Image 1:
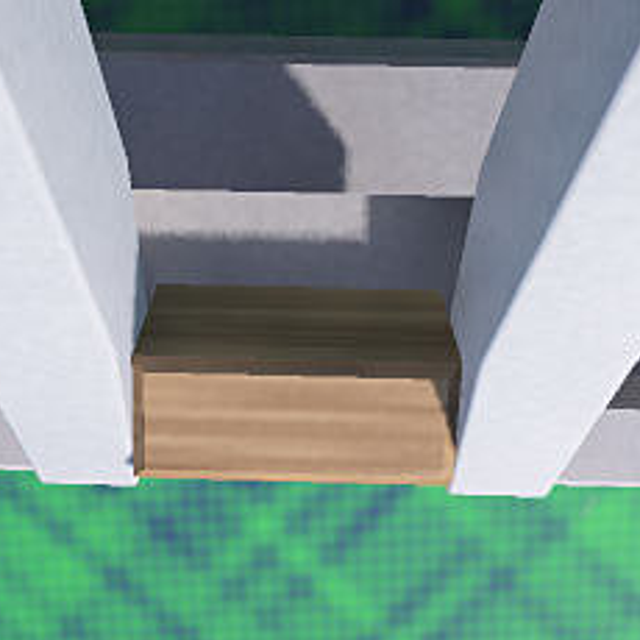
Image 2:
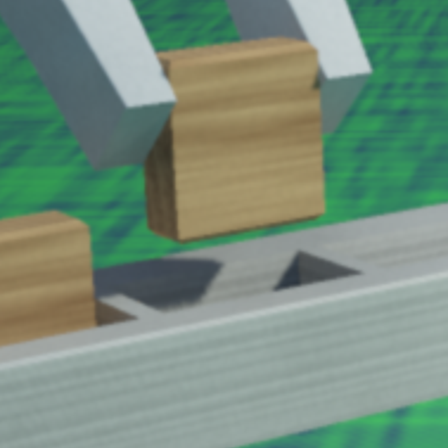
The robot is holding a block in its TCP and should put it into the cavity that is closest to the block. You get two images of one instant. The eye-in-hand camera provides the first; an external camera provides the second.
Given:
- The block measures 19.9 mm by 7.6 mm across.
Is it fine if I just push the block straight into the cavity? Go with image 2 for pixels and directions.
Yes. It's lined up and straight, so push it straight in.
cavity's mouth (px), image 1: (299, 300)
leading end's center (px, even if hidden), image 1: (297, 338)
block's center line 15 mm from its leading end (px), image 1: (295, 396)
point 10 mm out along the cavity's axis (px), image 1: (297, 332)
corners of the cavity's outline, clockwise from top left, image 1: (114, 188), (493, 196), (474, 405), (118, 396)
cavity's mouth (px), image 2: (234, 280)
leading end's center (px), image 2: (237, 227)
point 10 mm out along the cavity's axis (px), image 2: (230, 198)
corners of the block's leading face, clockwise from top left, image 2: (156, 235), (289, 211), (315, 219), (181, 244)
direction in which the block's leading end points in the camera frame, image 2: [0.03, 0.96, 0.28]
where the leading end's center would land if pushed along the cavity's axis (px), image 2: (239, 282)
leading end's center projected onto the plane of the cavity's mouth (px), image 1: (297, 316)
